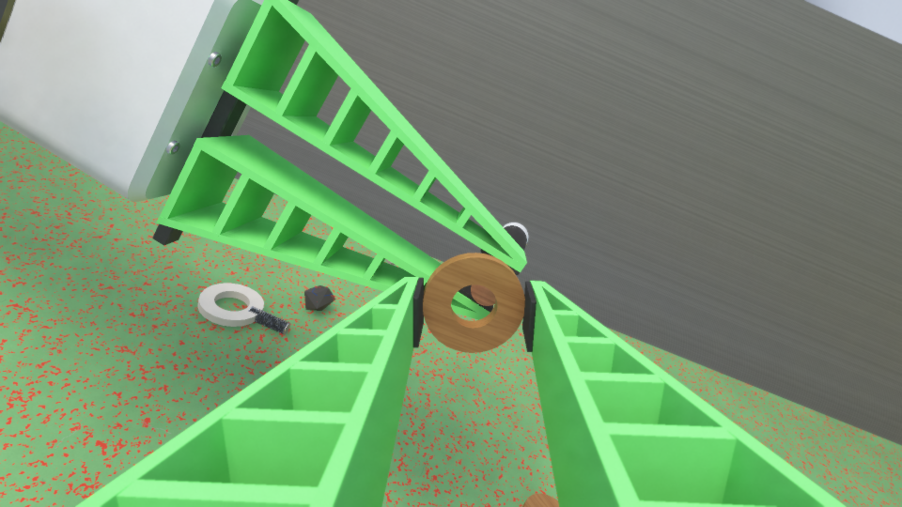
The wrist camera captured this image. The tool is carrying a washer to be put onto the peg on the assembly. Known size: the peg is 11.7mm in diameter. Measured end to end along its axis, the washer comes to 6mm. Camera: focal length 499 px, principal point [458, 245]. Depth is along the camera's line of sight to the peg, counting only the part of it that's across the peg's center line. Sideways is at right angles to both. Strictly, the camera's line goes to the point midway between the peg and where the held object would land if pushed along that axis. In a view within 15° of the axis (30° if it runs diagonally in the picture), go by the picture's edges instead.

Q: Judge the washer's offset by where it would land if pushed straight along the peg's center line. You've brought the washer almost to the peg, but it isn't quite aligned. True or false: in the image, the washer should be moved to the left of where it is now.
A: False
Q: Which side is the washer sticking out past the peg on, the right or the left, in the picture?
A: left
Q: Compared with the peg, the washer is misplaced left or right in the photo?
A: Left
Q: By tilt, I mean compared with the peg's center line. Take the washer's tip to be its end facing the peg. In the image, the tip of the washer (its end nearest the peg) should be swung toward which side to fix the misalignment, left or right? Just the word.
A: right
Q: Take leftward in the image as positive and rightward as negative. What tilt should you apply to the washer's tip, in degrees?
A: -15°
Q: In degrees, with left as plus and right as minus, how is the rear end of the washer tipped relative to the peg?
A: -15°
